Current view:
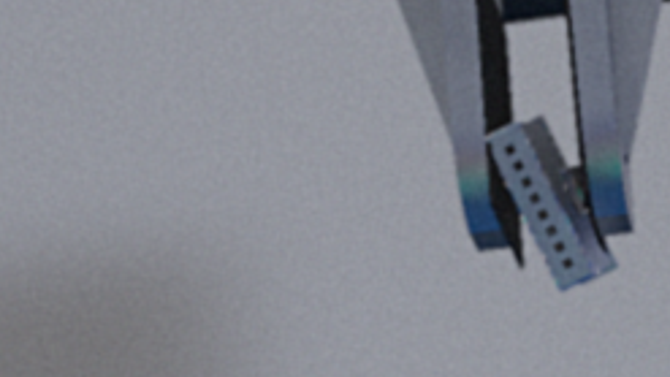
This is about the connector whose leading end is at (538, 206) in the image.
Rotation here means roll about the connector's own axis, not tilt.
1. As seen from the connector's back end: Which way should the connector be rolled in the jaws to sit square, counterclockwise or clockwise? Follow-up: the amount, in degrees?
counterclockwise, 20°
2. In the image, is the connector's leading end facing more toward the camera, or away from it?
toward
